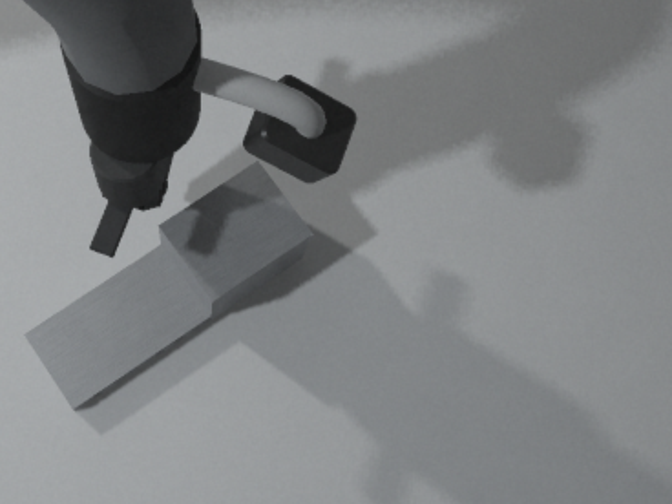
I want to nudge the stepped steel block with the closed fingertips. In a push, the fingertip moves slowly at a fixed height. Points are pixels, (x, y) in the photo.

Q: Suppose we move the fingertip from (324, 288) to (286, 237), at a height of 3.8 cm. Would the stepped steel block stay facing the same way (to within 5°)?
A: No.
